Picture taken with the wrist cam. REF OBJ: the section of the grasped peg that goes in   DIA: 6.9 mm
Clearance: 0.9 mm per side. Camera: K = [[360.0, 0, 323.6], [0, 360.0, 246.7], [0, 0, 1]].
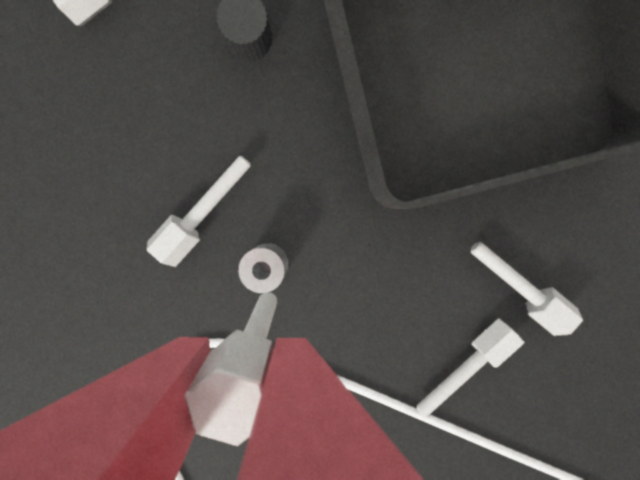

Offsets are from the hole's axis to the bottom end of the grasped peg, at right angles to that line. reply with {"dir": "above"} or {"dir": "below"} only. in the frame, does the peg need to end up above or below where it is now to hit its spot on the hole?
{"dir": "above"}
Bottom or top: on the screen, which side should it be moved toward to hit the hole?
top
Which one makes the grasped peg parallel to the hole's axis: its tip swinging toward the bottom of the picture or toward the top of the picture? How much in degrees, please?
6° down
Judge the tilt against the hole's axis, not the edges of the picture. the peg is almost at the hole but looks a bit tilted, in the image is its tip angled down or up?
its tip is angled up.
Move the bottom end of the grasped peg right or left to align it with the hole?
Left
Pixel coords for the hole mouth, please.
(261, 270)
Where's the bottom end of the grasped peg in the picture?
(268, 300)
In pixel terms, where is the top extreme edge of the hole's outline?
(261, 261)
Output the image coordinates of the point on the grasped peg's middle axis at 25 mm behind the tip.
(257, 328)
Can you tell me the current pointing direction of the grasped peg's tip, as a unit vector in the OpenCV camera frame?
[-0.02, -0.21, 0.98]
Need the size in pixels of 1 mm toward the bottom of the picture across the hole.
2.2
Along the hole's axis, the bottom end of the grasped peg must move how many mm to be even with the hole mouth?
Can't tell exactly from nearly end-on: roughly 20 to 38 mm. A look from the side would help.
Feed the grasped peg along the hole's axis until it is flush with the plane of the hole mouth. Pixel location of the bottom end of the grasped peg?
(277, 283)
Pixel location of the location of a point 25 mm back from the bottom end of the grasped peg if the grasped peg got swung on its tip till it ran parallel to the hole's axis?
(256, 321)
